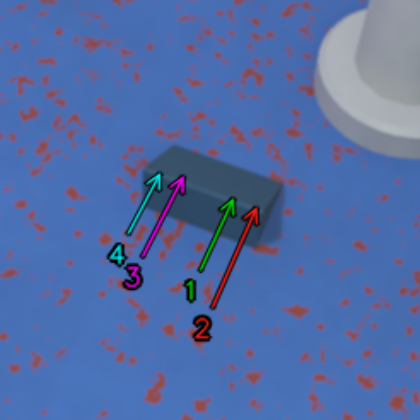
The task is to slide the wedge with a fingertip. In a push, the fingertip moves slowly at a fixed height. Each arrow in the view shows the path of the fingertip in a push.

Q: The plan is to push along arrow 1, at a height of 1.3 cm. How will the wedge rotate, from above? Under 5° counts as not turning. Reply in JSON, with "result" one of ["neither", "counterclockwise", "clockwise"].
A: {"result": "counterclockwise"}

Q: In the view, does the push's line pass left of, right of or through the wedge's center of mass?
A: Right of it

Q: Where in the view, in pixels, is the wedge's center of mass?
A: (210, 192)

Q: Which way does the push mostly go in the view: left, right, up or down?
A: up

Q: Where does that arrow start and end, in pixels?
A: From (200, 270) to (232, 200)
